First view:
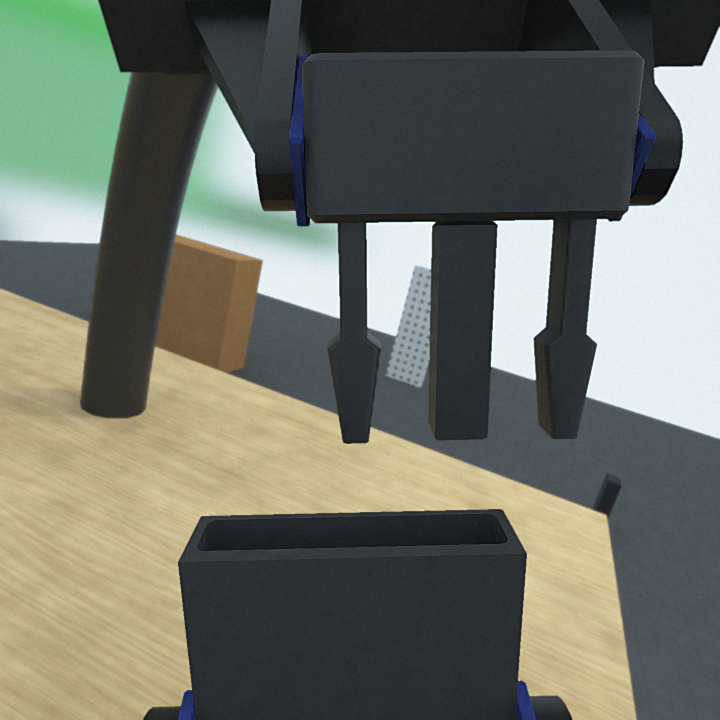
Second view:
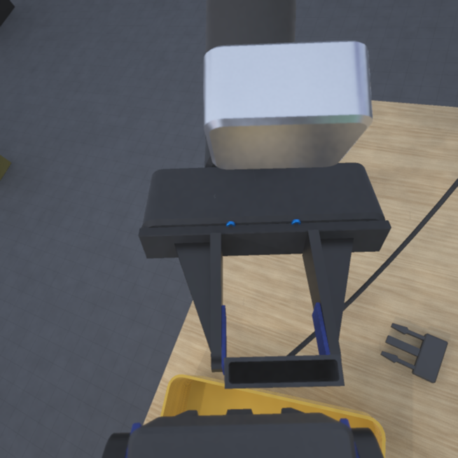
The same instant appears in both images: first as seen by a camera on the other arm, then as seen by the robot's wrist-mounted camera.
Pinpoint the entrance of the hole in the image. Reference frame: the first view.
(352, 531)
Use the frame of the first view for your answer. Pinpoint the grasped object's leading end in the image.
(456, 432)
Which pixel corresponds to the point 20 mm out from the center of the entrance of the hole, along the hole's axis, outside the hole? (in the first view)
(349, 377)
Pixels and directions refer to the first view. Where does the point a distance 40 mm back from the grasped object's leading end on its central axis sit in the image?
(466, 140)
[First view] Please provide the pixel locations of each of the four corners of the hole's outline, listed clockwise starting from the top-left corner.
(208, 520), (494, 513), (510, 543), (194, 551)
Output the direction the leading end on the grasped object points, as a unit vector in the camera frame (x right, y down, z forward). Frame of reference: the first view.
[0.01, 0.97, 0.25]
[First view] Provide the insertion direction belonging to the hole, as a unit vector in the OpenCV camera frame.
[0.01, 0.97, 0.25]
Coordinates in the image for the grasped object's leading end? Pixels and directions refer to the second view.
(239, 420)
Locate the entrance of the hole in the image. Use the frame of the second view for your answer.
(283, 371)
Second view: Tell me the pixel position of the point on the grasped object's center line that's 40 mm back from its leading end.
(240, 446)
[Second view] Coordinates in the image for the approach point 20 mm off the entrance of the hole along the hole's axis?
(291, 371)
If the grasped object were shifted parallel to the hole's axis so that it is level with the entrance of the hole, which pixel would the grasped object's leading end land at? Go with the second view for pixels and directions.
(239, 417)
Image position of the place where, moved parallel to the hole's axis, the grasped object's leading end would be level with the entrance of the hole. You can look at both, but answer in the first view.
(455, 479)
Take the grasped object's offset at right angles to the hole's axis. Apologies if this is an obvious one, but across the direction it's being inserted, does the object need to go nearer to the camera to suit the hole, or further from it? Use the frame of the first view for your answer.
nearer
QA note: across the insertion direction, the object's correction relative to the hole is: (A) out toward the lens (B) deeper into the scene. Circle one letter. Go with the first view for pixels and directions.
A
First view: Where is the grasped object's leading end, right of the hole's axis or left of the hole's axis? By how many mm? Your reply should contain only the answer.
right, 13.8 mm
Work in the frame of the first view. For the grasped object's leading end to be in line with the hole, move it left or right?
left
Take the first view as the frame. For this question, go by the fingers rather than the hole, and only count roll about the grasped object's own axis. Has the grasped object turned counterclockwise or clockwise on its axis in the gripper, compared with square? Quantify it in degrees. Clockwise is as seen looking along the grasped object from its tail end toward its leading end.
counterclockwise, 0.2°
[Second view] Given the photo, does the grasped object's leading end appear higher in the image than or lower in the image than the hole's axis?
lower
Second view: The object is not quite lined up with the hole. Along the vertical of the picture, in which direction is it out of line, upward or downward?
Downward
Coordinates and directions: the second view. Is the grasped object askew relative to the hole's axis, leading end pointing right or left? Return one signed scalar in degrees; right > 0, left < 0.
0.0
